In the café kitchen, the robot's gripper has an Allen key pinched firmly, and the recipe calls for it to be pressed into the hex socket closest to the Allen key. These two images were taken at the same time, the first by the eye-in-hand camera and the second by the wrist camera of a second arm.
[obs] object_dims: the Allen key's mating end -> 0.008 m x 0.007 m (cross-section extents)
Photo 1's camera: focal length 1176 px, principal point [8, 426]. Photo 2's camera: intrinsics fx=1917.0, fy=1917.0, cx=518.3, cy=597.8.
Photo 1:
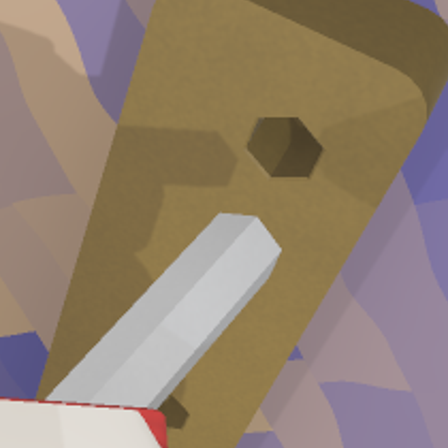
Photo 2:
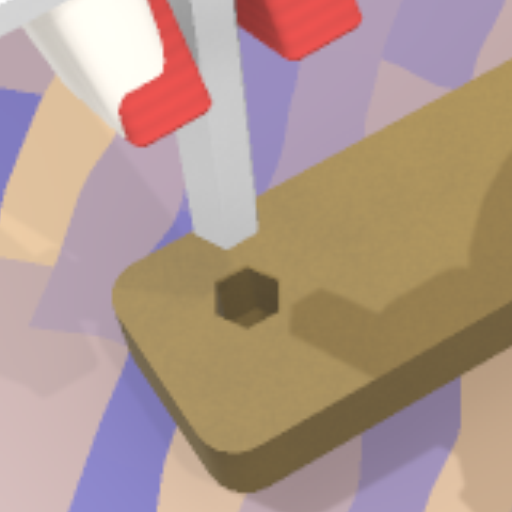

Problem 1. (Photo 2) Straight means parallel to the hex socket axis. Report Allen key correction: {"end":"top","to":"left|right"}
{"end":"top","to":"left"}

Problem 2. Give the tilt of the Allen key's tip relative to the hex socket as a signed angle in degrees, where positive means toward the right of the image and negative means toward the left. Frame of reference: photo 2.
-2°

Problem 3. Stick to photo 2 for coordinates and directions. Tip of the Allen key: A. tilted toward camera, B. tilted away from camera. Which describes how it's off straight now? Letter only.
B

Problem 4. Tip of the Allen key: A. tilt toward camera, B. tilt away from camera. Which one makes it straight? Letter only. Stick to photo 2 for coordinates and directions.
A

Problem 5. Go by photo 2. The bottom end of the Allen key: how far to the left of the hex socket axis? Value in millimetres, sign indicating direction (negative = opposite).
0.3

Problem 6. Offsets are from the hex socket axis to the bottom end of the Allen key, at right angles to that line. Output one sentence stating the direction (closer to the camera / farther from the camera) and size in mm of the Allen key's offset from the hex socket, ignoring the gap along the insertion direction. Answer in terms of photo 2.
The Allen key is 1.6 mm farther from the camera.

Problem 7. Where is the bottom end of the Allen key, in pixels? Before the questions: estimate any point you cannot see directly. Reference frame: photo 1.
[246, 242]

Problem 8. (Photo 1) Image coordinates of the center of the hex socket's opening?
[282, 149]

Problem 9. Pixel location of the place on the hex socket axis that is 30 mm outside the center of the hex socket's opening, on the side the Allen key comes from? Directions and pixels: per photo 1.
[167, 342]

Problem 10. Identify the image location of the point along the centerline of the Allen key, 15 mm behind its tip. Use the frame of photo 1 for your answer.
[166, 333]

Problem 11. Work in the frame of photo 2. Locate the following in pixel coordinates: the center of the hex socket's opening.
[247, 296]

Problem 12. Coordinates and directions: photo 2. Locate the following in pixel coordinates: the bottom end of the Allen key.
[225, 218]

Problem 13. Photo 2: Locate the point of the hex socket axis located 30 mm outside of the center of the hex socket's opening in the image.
[211, 144]

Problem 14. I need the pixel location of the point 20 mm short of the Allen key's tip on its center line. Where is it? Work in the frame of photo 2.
[213, 130]

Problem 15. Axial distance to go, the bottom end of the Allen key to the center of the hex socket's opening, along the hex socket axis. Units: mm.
14.2 mm

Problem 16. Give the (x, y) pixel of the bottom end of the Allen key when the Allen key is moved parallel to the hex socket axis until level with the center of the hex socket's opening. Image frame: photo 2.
[241, 285]

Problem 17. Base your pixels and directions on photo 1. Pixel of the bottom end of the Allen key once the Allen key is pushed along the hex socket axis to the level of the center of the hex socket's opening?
[296, 157]

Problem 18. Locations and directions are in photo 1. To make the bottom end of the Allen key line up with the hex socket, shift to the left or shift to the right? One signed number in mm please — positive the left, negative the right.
1.6

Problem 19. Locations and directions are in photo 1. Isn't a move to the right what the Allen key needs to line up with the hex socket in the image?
No
